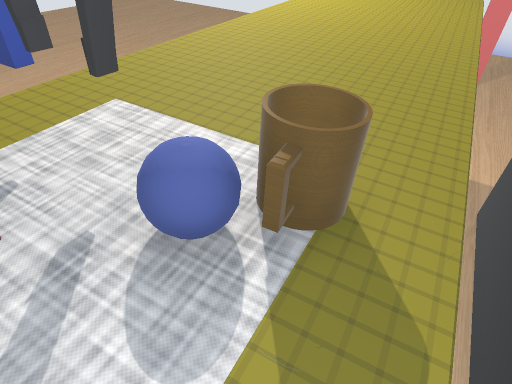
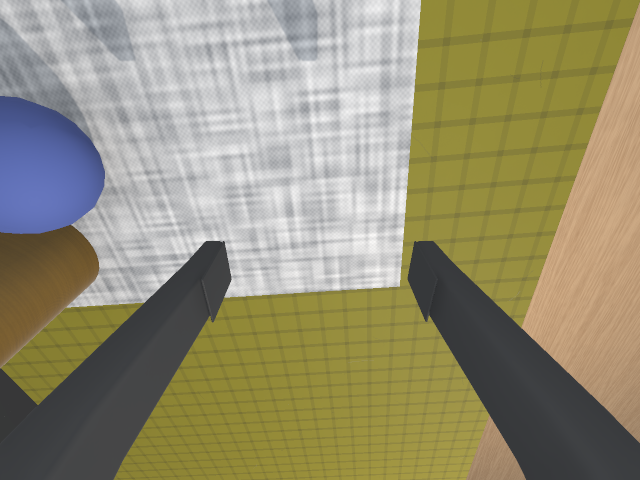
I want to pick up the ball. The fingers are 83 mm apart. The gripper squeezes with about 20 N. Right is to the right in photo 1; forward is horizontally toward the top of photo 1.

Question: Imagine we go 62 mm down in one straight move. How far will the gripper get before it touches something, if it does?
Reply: All the way
